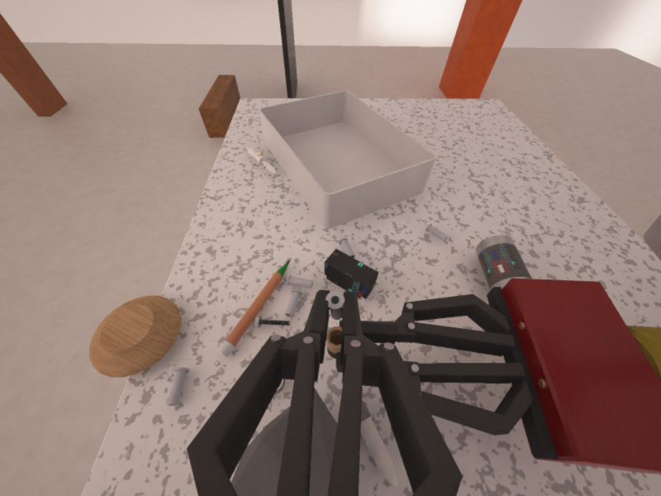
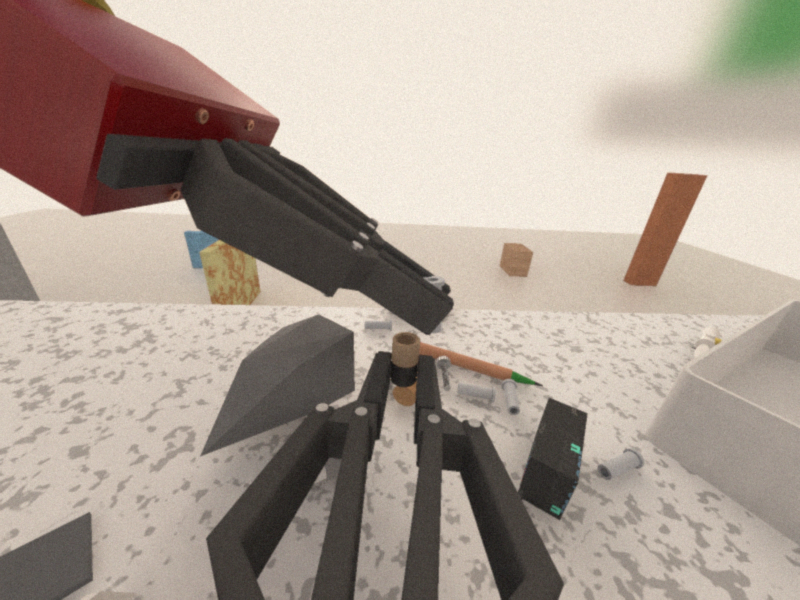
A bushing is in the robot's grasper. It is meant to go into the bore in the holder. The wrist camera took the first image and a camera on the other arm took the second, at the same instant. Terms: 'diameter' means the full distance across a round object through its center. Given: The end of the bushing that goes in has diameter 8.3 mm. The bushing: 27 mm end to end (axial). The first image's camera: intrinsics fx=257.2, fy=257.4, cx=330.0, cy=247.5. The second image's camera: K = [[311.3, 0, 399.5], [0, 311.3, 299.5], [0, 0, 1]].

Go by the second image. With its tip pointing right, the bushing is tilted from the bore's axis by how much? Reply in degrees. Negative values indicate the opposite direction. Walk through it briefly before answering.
Tip at (433, 329)
20 mm back along its center line: (433, 293)
If it were straight, that would be at (437, 294)
The difference has a component of 4.8 px left
At about 2.06 px/mm, that's 4.8 / 2.06 = 2.3 mm
Its tail end leans asin(2.3 / 20) = 7° that way, so its tip points right
So: 7
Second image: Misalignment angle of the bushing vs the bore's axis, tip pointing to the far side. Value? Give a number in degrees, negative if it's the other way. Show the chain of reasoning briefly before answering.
If it were straight, the bushing would be seen about 60° from end-on
It's seen about 63° from end-on
Its tail end leans 63 - 60 = 3° to the far side, so its tip points to the near side
So: -3
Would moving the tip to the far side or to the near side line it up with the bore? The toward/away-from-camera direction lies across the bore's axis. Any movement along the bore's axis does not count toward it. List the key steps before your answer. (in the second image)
The second image: tip at (433, 329), bore at (406, 338)
The first image: tip at (337, 313), bore at (337, 336)
Let g be the gap along the axis, d the offset away from the second image's camera, and s the offset to the right in the second image
s ≈ 13.4 mm
In the second image it looks 5.7 mm out along the axis: 0.85 g + 0.52 d - 0.03 s = 5.7
In the first image it looks -0.5 mm across the axis (right is positive): -1.0 d + 0.09 s = -0.5
Solving: g = 6.1 mm, d = 1.7 mm
So: Near side
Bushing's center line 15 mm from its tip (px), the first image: (336, 306)
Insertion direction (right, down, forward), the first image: [0.01, 0.62, 0.79]
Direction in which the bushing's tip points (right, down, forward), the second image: [0.05, 0.93, 0.37]
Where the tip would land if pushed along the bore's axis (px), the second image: (432, 339)
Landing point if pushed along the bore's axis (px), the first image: (337, 317)
